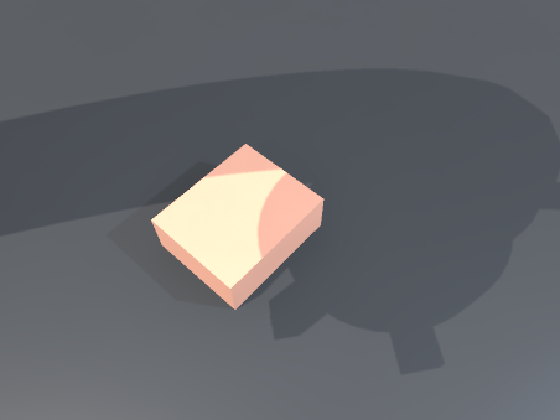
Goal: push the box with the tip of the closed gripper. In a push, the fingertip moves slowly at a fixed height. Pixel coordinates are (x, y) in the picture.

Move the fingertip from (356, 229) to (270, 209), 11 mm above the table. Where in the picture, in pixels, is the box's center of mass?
(240, 222)

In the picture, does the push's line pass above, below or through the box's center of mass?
Above it

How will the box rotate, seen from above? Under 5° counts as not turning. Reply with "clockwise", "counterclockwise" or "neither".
counterclockwise
